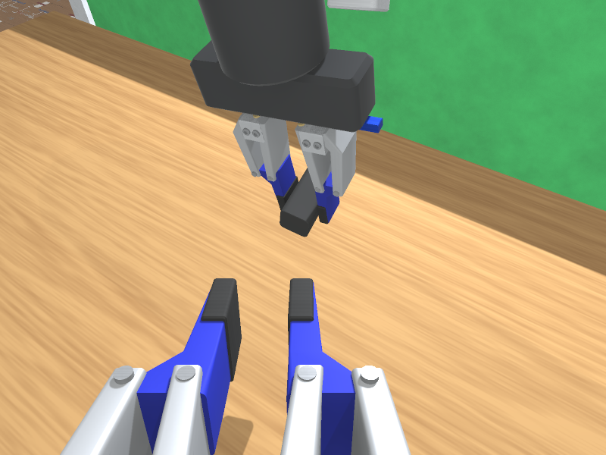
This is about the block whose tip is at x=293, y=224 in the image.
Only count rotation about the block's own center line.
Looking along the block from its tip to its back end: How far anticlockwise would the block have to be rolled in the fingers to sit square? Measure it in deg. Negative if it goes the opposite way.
17
